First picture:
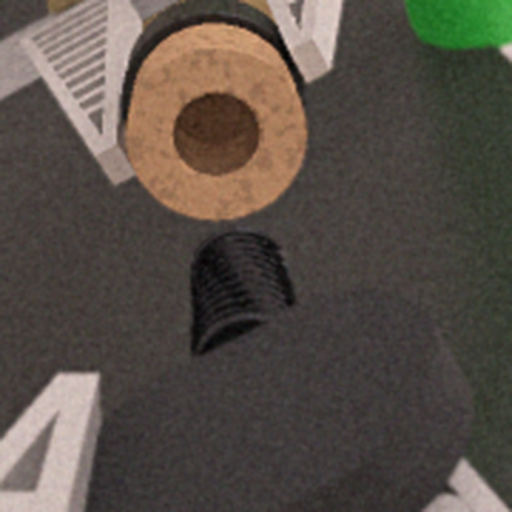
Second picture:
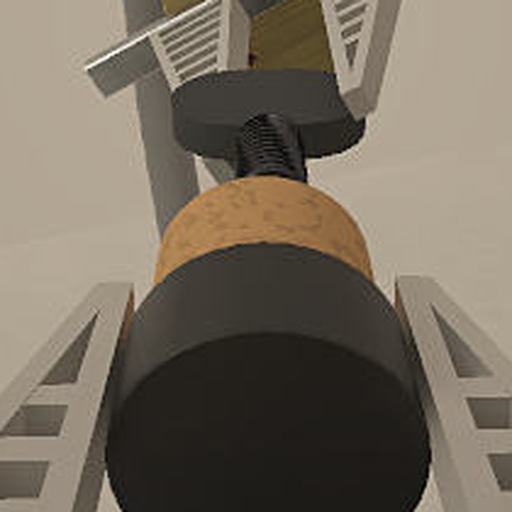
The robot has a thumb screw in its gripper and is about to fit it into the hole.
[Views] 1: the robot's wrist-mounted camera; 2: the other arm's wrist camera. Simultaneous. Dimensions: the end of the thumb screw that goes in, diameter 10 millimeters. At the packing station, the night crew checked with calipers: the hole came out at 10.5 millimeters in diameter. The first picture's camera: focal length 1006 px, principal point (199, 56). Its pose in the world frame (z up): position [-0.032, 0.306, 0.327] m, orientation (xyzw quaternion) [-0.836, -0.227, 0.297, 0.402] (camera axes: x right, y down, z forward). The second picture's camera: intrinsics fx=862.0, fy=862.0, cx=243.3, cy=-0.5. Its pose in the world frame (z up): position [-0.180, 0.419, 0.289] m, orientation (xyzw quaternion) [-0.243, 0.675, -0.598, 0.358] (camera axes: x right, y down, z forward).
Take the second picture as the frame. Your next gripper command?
Move the thumb screw 1.3 mm left and 6.1 mm to the near side. Then guide it straight in.

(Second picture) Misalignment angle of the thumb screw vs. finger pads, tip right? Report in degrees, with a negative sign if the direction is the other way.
2
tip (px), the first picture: (239, 269)
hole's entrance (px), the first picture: (216, 136)
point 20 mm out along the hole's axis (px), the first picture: (221, 201)
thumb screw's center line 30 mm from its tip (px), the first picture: (262, 470)
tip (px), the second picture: (272, 201)
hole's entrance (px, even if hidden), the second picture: (263, 270)
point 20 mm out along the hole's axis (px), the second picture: (260, 171)
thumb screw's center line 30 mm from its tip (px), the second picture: (268, 105)
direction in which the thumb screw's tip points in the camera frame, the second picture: [-0.01, 0.30, -0.95]
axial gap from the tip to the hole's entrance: 23.0 mm
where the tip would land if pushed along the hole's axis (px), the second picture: (278, 319)
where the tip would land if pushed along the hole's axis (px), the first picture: (230, 182)
